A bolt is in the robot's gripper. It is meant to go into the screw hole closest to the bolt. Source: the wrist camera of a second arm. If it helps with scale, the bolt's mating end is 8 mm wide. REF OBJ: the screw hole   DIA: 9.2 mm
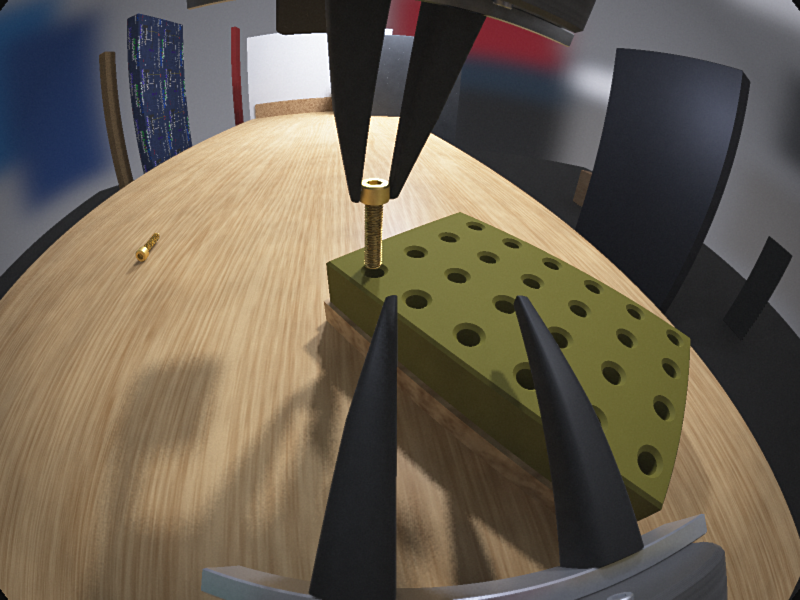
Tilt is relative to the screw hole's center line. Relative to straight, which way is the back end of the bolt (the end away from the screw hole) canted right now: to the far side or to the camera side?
Camera side
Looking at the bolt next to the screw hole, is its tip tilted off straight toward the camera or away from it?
Its tip is tilted off away from the camera.
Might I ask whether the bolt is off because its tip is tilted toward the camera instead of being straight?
No
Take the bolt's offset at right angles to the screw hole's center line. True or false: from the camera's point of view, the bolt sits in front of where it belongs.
False
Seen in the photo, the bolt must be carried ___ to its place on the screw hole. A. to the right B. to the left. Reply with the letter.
A
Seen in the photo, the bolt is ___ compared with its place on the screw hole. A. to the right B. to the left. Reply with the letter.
B
